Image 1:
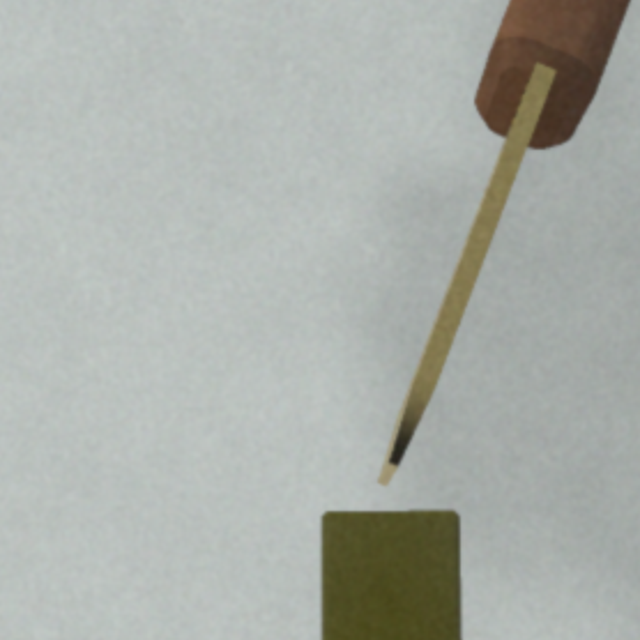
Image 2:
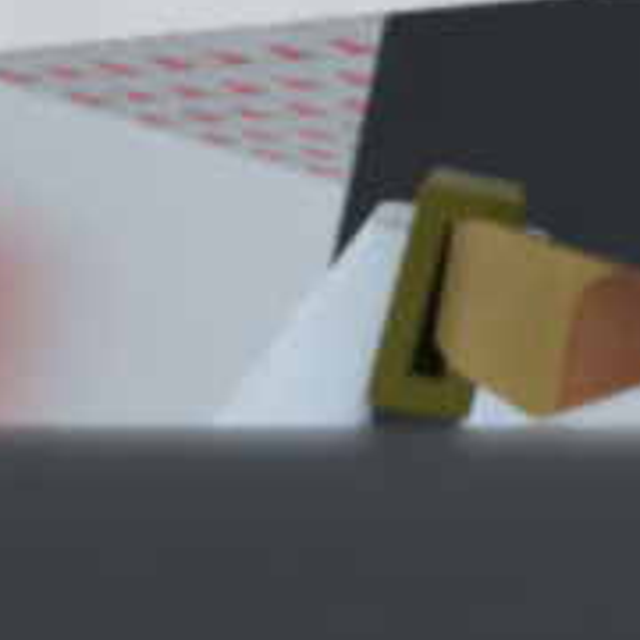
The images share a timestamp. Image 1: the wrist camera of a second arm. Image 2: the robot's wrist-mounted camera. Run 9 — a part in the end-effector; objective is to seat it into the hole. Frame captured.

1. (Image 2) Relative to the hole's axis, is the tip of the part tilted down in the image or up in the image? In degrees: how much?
up, 3 deg
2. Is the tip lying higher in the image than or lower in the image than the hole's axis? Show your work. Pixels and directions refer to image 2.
Tip at (449, 282), hole at (445, 301)
Gap along the axis ≈ 5.5 mm
Pushed straight in, it lands at (451, 275)
Its miss has a component of 26.0 px up in the image
Scale that way ≈ 8.55 px/mm
Offset = 26.0 / 8.55 = 3.0 mm
Final answer: higher
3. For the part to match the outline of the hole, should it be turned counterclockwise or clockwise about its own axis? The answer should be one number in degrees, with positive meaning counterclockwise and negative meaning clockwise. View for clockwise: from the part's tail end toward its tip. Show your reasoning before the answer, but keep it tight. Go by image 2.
Across its tip, its midline runs from (439, 339) to (459, 225)
Matched to the hole, that would run from (434, 339) to (463, 225)
So it's rolled about 5° counterclockwise
Final answer: -5
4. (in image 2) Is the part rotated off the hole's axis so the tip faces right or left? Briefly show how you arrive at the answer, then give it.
Tip at (449, 282)
30 mm back along its center line: (554, 332)
If it were straight, that would be at (435, 327)
The difference has a component of 119.2 px right
At about 11.0 px/mm, that's 119.2 / 11.0 = 10.8 mm
Its tail end leans asin(10.8 / 30) = 21° that way, so its tip points left
Final answer: left
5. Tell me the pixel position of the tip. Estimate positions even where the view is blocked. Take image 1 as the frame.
(387, 475)
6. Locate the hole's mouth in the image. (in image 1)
(389, 525)
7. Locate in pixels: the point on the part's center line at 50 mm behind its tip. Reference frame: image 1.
(544, 64)
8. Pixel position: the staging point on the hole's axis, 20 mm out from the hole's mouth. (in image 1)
(387, 331)
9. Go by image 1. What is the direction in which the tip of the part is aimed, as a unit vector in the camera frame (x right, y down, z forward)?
[-0.35, 0.93, -0.14]
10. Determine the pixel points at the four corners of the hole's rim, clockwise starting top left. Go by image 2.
(448, 223), (482, 229), (442, 381), (408, 375)
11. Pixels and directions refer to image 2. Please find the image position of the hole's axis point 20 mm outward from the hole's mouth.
(437, 331)
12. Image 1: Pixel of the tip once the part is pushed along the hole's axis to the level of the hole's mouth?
(387, 528)
